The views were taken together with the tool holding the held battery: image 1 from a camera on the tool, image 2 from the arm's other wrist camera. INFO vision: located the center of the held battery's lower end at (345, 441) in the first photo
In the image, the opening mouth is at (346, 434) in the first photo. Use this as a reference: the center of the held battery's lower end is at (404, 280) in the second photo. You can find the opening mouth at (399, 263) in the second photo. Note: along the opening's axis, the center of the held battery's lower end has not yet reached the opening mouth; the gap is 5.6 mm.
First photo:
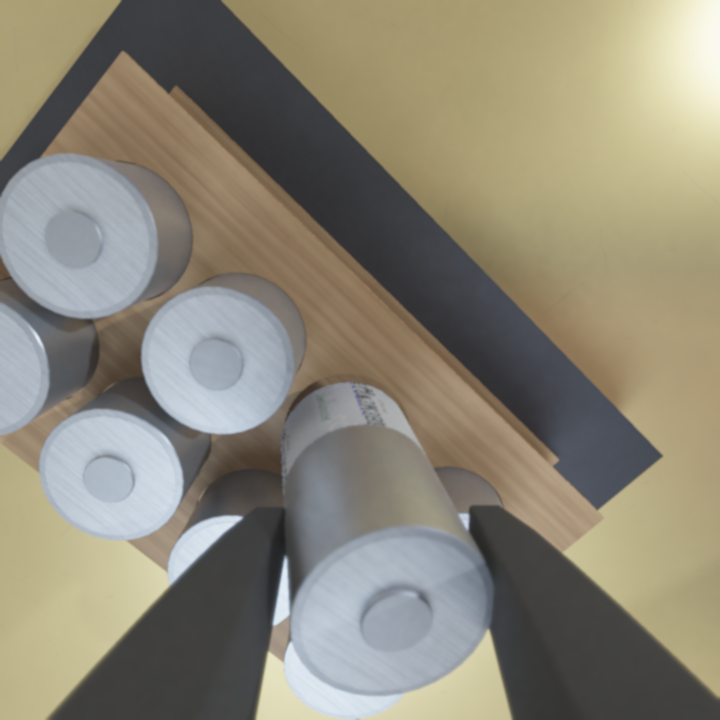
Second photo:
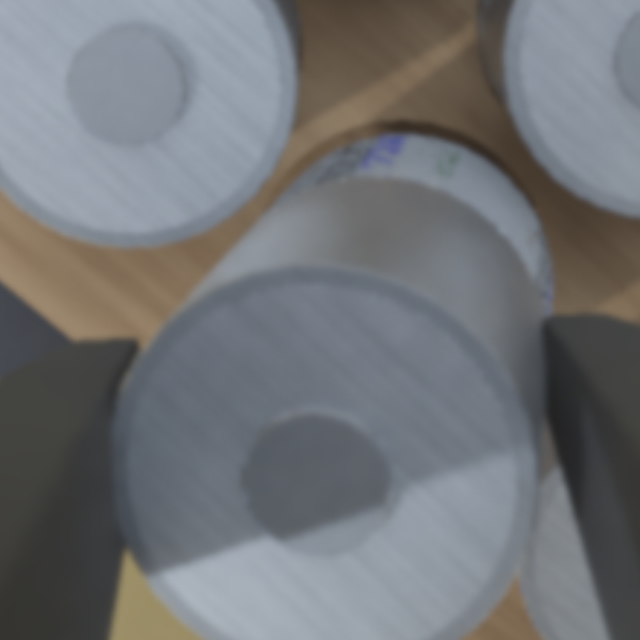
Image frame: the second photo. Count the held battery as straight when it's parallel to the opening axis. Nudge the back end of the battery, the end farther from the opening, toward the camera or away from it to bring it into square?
Away from it
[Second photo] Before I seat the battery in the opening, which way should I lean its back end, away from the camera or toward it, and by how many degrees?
Away from the camera, by 5 degrees.
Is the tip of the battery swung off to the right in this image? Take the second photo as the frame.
Yes.
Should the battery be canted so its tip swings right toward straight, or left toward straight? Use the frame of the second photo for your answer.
Left
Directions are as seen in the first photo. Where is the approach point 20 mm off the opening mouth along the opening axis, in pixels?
(344, 467)
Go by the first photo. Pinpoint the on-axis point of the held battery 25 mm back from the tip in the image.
(360, 494)
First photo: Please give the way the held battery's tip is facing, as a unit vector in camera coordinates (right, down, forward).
[-0.15, -0.32, 0.94]
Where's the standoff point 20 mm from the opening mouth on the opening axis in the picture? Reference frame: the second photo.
(409, 319)
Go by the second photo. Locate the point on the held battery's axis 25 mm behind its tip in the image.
(377, 343)
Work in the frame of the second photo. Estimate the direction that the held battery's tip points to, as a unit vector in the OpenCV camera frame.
[0.12, -0.15, 0.98]
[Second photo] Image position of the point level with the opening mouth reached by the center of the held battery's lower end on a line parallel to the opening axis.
(401, 265)
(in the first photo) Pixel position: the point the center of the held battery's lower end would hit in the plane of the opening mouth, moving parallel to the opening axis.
(345, 433)
